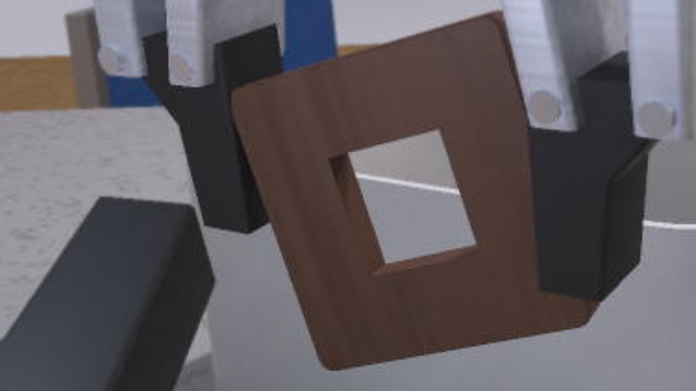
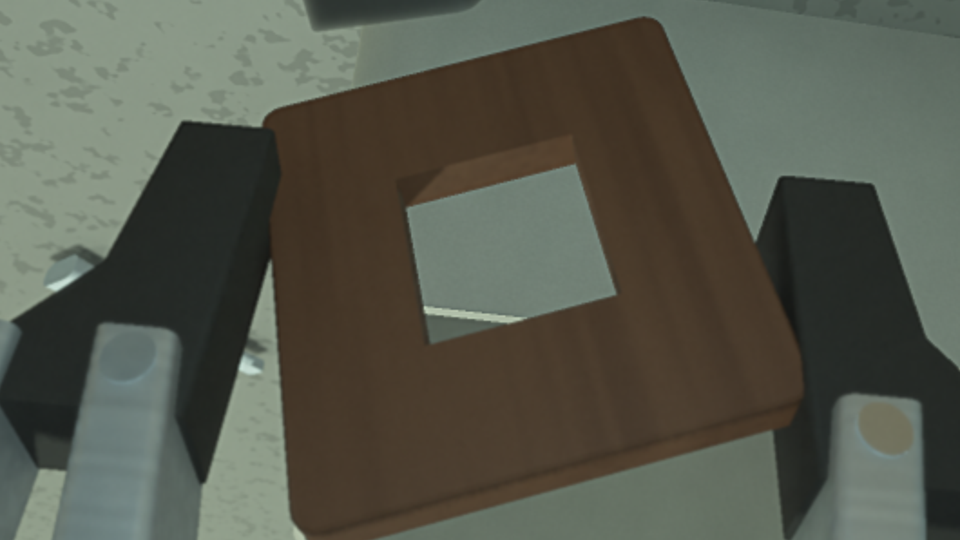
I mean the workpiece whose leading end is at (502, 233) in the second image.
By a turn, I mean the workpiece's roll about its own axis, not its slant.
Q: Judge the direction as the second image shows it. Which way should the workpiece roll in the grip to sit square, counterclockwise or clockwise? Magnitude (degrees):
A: clockwise, 17°
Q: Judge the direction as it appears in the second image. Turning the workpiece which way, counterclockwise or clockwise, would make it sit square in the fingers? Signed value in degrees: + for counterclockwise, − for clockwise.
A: -17
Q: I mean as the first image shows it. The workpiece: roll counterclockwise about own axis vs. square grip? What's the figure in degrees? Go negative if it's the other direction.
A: 17
